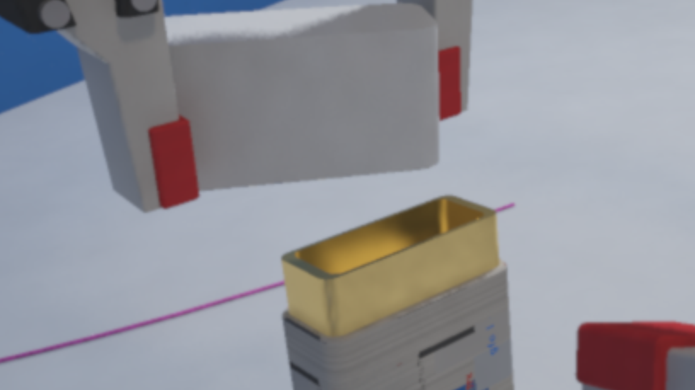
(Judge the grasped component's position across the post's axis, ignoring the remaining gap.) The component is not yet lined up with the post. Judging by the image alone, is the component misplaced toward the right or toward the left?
Toward the left
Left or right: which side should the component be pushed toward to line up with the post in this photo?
right
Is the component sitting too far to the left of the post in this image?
Yes
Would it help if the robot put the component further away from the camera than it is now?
Yes
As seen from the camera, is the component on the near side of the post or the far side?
near
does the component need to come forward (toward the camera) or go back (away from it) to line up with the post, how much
back, 12 mm
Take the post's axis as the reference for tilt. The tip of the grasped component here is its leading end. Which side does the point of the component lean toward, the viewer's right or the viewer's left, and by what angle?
The viewer's left, 3.1°
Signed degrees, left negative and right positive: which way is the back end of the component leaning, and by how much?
+3.1°
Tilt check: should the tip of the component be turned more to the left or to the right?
right
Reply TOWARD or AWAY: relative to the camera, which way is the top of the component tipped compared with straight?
TOWARD
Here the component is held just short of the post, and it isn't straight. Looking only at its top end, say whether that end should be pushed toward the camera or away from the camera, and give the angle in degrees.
Away from the camera, 2.8°
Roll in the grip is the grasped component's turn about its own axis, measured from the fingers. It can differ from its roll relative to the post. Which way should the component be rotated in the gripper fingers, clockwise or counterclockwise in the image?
Counterclockwise
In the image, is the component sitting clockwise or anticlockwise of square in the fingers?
clockwise
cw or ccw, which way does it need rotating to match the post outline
ccw
